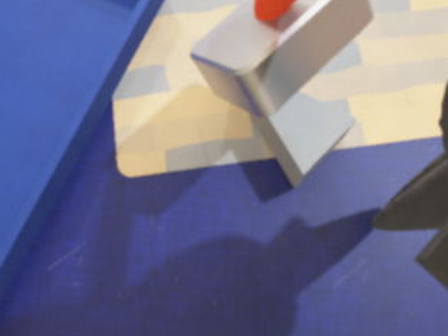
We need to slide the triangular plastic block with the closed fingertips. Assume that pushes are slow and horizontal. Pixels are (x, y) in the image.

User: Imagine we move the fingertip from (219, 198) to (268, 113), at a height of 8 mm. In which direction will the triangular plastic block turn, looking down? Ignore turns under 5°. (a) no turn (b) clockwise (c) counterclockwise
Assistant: b

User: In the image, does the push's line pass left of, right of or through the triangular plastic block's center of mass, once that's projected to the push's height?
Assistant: Left of it

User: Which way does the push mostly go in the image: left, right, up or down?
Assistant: up
